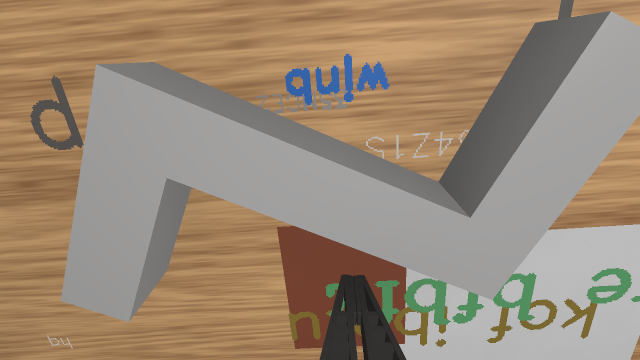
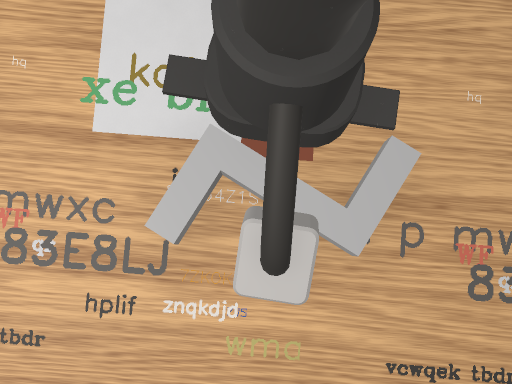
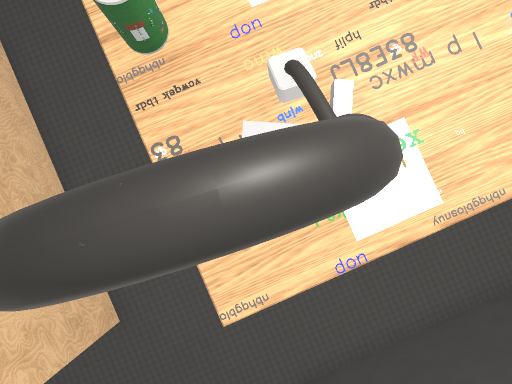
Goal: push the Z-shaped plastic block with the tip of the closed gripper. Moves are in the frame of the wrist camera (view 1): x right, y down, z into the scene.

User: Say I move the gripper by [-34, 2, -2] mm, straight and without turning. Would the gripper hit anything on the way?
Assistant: No

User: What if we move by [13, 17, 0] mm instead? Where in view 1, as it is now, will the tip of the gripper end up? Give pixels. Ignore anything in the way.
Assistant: [388, 328]

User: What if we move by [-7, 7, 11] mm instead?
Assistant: [331, 289]

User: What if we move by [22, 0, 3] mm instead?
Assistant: [409, 278]

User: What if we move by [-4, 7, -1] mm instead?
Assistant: [341, 301]
